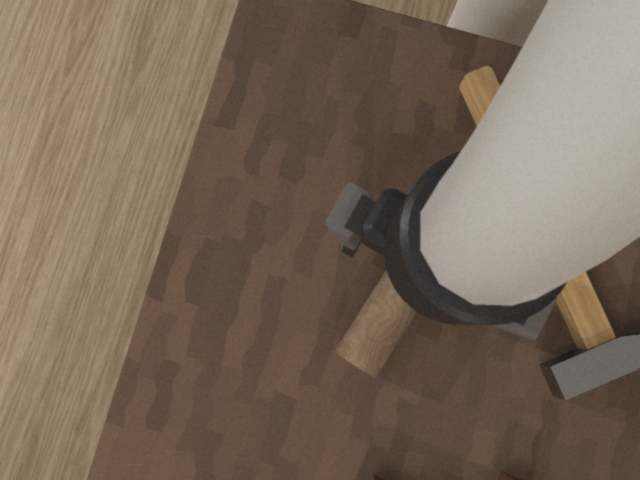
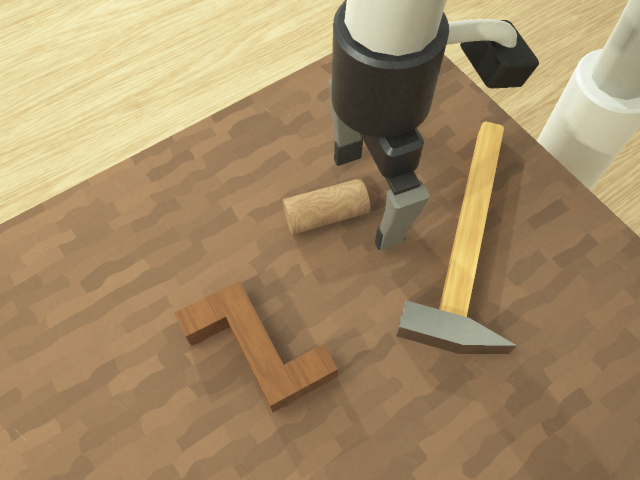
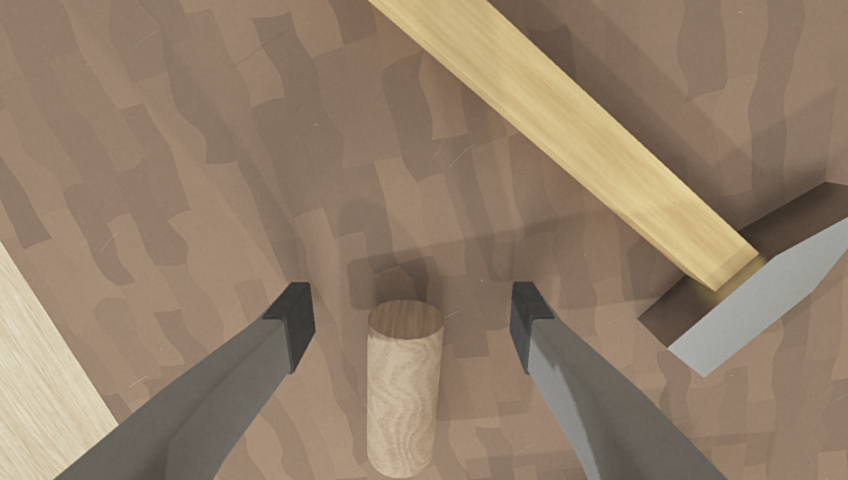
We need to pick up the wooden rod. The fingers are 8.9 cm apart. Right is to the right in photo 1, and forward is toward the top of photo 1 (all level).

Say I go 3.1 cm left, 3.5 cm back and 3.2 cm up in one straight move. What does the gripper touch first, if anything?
Nothing
